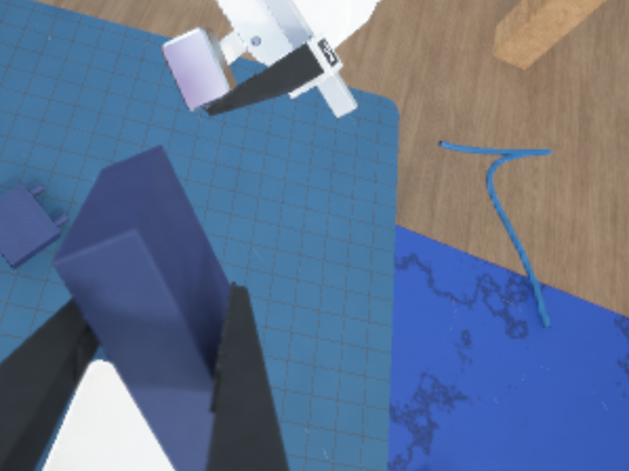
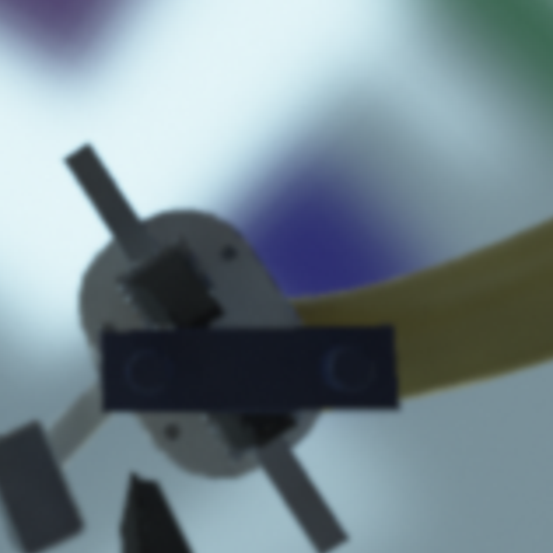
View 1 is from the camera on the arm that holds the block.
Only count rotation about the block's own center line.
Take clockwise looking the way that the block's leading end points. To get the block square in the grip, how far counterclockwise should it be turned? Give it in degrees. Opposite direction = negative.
-31
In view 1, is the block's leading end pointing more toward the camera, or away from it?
away
